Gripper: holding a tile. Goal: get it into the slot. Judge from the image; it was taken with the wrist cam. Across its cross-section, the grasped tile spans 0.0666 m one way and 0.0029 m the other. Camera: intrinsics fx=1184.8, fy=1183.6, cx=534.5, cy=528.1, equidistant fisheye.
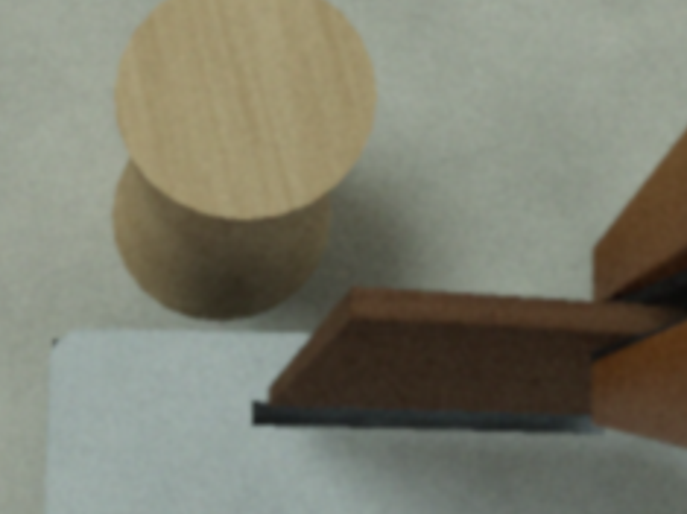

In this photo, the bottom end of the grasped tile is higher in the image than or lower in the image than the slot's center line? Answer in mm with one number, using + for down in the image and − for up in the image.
-1

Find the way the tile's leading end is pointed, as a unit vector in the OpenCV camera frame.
[-0.30, -0.02, 0.95]

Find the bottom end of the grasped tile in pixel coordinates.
[465, 402]

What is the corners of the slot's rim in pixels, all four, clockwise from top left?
[251, 400], [605, 411], [605, 435], [250, 426]

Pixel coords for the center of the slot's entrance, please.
[433, 417]

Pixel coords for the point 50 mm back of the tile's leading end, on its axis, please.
[562, 370]

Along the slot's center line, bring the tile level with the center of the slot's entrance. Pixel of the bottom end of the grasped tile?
[434, 413]

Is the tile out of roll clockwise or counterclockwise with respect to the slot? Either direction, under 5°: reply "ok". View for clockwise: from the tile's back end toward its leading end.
ok

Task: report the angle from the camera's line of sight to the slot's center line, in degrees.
13°

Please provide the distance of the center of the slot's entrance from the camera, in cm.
22.2 cm
